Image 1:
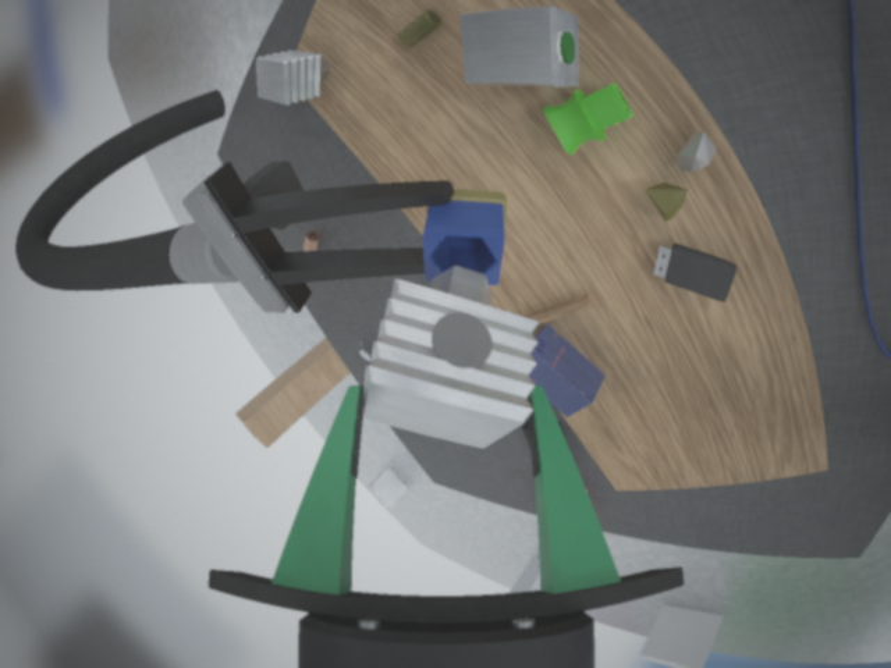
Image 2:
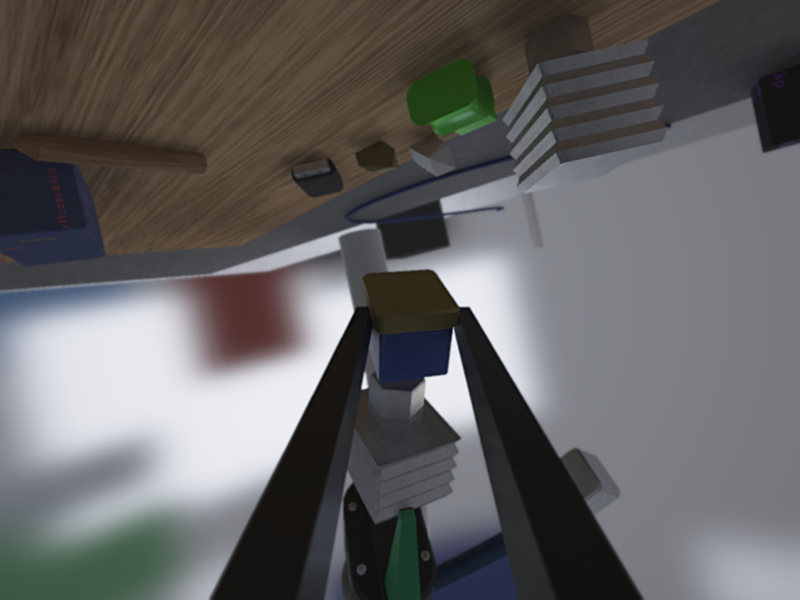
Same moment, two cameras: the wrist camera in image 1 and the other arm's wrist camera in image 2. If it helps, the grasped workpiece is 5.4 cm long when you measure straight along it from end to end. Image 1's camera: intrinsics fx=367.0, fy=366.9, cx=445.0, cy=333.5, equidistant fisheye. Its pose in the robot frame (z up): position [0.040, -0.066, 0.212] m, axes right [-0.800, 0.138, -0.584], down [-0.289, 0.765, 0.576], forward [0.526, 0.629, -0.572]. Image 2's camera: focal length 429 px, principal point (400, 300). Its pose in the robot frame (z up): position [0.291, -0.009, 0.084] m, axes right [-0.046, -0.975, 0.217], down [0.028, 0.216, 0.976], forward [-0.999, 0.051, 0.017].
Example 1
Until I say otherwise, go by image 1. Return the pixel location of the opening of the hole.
(462, 260)

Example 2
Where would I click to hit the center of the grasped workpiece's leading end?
(463, 285)

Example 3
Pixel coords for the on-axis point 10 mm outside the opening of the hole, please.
(461, 278)

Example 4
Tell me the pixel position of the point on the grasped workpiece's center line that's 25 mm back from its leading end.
(451, 341)

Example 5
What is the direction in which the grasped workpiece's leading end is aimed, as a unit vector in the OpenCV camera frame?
[0.18, -0.83, 0.52]

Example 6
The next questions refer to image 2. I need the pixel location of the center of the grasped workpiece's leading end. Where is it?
(398, 376)

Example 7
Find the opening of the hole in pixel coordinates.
(405, 354)

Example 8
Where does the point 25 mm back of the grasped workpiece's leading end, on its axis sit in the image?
(394, 424)

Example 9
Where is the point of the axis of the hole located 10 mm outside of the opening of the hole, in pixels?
(404, 373)

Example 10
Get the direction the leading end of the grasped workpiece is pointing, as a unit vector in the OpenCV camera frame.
[0.07, -0.91, -0.40]

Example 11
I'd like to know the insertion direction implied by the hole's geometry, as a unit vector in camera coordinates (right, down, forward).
[0.04, -0.87, -0.49]

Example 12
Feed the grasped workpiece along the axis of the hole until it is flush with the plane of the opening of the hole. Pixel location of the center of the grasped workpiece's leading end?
(399, 353)

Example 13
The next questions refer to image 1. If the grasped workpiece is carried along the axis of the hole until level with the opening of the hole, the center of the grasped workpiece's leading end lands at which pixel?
(464, 264)

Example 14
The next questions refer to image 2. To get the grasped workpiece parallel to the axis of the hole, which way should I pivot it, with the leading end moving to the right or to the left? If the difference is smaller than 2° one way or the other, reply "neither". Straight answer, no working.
neither

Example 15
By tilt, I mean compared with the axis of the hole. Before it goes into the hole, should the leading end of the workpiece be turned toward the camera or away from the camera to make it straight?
toward

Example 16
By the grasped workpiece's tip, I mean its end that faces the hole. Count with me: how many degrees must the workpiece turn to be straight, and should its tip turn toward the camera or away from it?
5.9 degrees, toward the camera.

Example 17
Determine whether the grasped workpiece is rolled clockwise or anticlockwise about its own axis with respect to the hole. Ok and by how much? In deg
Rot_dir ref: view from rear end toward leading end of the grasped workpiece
clockwise, 14.3°

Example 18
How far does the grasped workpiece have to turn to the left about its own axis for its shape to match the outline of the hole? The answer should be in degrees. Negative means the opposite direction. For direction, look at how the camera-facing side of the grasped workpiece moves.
14.3

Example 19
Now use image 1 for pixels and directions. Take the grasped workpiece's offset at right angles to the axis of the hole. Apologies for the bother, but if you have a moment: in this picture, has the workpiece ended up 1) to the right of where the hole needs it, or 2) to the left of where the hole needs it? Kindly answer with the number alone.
1

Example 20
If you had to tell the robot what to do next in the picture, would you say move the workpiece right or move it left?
I'd say move it left.
